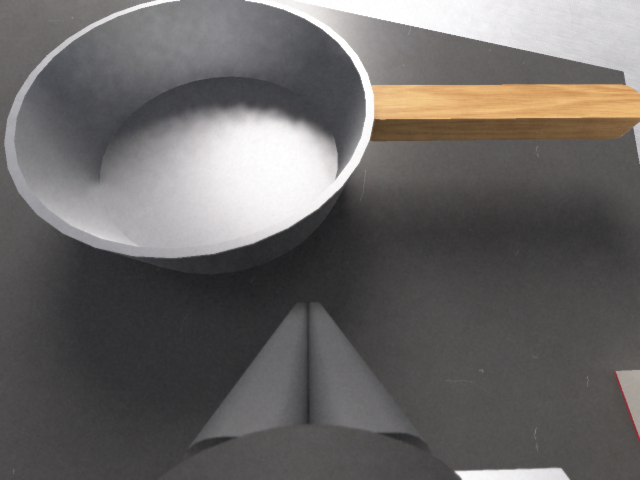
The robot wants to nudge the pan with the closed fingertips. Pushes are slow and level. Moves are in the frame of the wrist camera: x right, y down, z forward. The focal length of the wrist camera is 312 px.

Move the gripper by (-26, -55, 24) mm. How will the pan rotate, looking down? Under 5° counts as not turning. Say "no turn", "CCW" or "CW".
no turn

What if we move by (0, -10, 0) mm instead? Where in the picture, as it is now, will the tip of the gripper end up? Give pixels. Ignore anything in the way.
(308, 295)

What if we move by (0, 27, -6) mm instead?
(307, 394)

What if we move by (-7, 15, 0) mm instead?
(291, 357)
